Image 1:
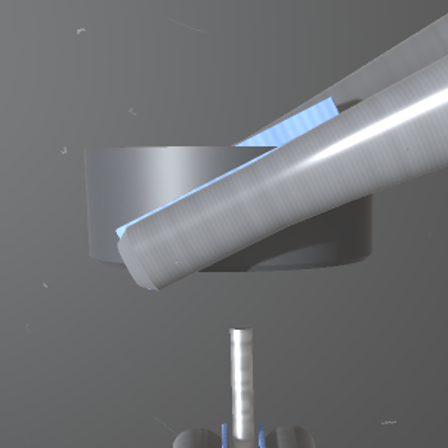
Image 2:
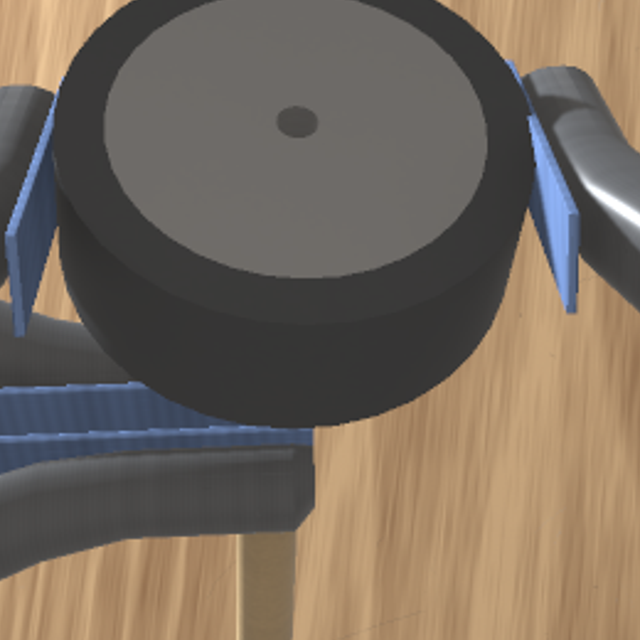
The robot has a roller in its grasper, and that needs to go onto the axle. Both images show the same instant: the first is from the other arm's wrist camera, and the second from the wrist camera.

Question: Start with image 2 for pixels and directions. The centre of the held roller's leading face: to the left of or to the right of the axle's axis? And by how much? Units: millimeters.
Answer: right, 1 mm
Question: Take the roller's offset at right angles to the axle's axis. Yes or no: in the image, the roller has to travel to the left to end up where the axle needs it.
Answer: Yes
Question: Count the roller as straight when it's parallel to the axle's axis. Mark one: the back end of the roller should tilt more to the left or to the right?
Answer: left
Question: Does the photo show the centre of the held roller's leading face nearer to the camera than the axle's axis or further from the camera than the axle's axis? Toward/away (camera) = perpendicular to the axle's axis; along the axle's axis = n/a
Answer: further
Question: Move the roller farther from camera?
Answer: No
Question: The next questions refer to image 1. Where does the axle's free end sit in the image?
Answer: [241, 327]
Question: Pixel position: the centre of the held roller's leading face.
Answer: [233, 257]
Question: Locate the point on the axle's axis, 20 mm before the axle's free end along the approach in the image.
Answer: [237, 183]
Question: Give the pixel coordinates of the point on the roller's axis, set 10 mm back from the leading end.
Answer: [231, 185]
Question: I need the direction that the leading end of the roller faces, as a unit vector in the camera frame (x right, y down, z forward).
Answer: [0.01, 0.98, 0.21]
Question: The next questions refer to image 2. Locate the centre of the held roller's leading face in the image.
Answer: [286, 235]
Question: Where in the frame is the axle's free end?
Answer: [270, 309]
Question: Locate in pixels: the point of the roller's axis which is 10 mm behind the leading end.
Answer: [293, 160]
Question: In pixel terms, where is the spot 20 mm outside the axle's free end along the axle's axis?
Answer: [273, 166]
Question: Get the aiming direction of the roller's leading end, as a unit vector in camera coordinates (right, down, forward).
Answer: [-0.09, 0.72, 0.68]
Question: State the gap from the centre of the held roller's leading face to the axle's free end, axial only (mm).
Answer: 10 mm
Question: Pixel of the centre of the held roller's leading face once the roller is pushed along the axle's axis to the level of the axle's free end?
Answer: [284, 301]
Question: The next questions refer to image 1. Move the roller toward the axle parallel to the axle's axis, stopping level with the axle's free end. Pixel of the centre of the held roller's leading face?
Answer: [235, 325]
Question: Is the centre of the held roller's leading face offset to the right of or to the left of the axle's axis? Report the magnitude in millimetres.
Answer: left, 1 mm
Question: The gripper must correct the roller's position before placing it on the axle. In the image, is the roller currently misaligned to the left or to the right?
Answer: To the left
